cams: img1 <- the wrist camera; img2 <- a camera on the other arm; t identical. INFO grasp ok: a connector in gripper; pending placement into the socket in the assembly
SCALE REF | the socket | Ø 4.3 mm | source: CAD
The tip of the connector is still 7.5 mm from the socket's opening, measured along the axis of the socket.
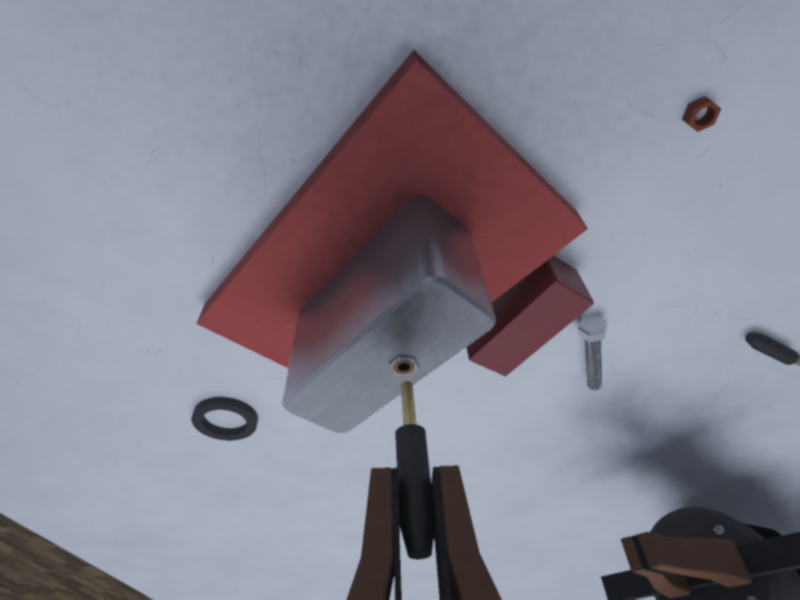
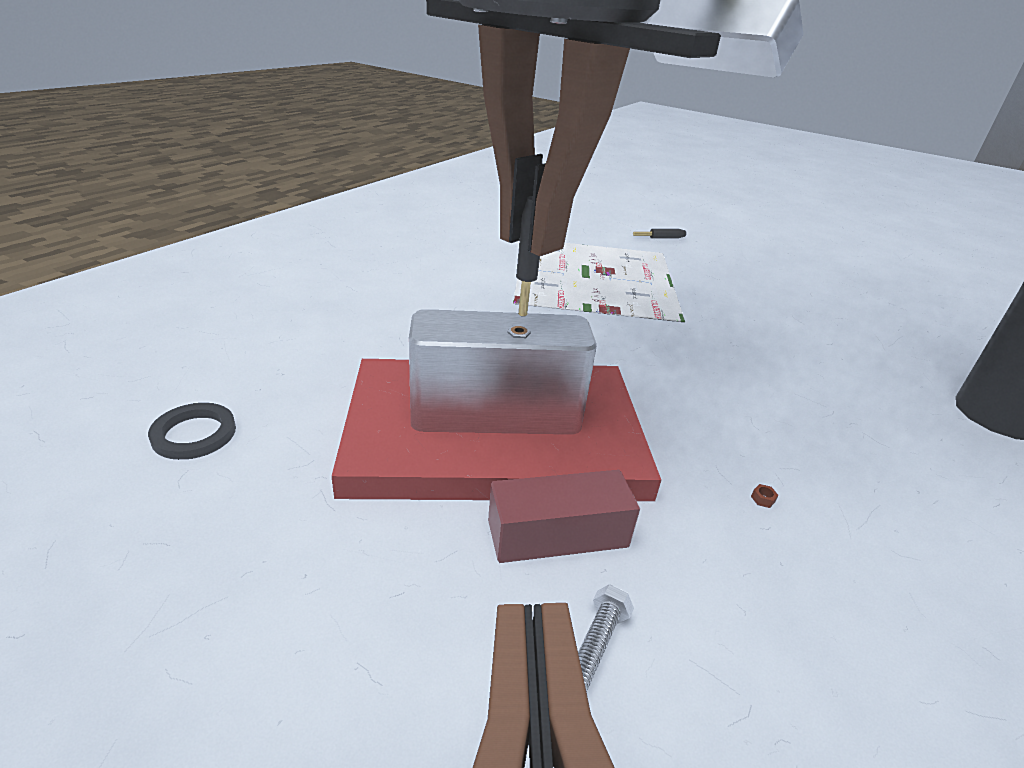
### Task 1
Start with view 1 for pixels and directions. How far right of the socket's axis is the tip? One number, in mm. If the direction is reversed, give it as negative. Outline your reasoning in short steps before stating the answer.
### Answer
Tip at [406, 383], socket at [404, 367]
Gap along the axis ≈ 7.5 mm
Pushed straight in, it lands at [405, 365]
Its miss has a component of 1.5 px right
Scale that way ≈ 3.01 px/mm
Offset = 1.5 / 3.01 = 0.5 mm
Answer: 0.5

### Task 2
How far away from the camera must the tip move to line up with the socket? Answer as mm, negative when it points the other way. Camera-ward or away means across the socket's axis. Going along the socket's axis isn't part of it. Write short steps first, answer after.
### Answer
View 1: tip at [406, 383], socket at [404, 367]
View 2: tip at [522, 315], socket at [519, 330]
Let g be the gap along the axis, d the offset away from view 1's camera, and s the offset to the right in view 1
s ≈ 0.5 mm
In view 1 it looks 5.2 mm out along the axis: 0.76 g + 0.65 d = 5.2
In view 2 it looks 6.6 mm out along the axis: 0.87 g - 0.39 d - 0.31 s = 6.6
Solving: g = 7.4 mm, d = -0.7 mm
Answer: 0.7

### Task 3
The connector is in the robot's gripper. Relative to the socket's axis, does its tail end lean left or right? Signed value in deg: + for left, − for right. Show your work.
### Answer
Tip at [406, 383]
50 mm back along its center line: [419, 549]
If it were straight, that would be at [417, 549]
The difference has a component of 2.1 px right
At about 4.17 px/mm, that's 2.1 / 4.17 = 0.5 mm
Its tail end leans asin(0.5 / 50) = 1° that way, so its tip points left
Answer: -1
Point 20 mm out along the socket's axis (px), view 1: [407, 418]
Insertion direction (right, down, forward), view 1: [-0.04, -0.65, 0.76]
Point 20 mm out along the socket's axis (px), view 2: [523, 289]
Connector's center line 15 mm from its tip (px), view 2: [526, 283]
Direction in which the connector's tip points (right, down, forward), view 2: [-0.09, 0.81, 0.57]
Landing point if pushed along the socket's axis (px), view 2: [521, 330]
